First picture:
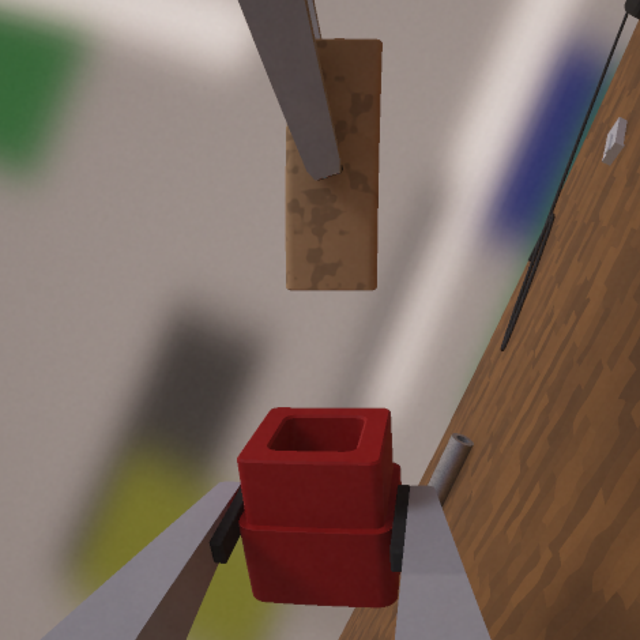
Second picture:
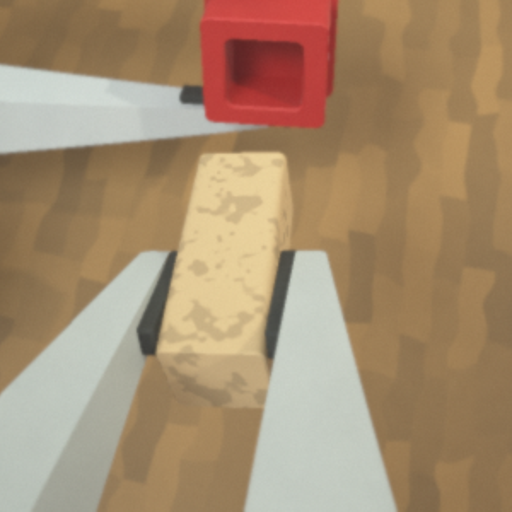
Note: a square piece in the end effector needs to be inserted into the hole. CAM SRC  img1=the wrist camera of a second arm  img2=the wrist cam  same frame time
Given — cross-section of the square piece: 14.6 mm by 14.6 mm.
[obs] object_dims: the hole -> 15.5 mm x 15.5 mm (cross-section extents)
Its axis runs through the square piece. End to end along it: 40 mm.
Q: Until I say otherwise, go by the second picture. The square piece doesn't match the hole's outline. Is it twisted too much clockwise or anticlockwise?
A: anticlockwise
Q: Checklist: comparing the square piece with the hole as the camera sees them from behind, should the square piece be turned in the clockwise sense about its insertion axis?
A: Yes
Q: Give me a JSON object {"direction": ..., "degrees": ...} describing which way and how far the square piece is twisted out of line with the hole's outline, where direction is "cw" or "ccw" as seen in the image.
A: {"direction": "ccw", "degrees": 6}
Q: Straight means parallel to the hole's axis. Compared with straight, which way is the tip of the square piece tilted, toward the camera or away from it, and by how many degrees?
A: Toward the camera, 2°
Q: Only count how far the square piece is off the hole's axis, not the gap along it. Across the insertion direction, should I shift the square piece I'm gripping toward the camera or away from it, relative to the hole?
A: I should shift it toward the camera.
